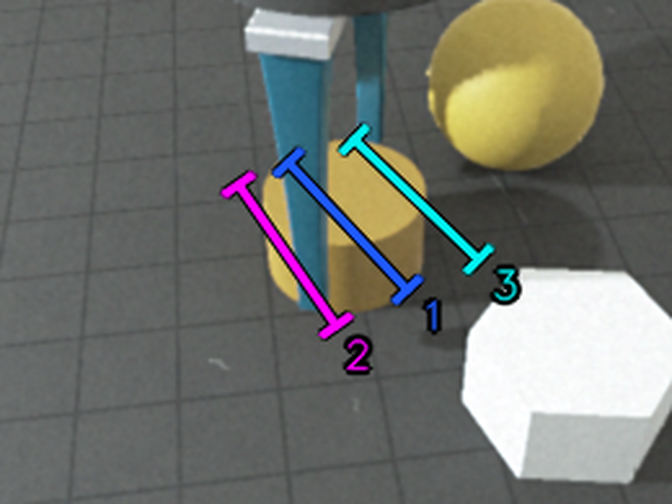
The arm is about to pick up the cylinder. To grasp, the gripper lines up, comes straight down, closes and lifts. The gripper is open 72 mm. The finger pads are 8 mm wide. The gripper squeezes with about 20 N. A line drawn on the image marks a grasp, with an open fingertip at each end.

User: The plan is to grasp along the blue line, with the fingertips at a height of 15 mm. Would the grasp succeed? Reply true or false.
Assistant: true
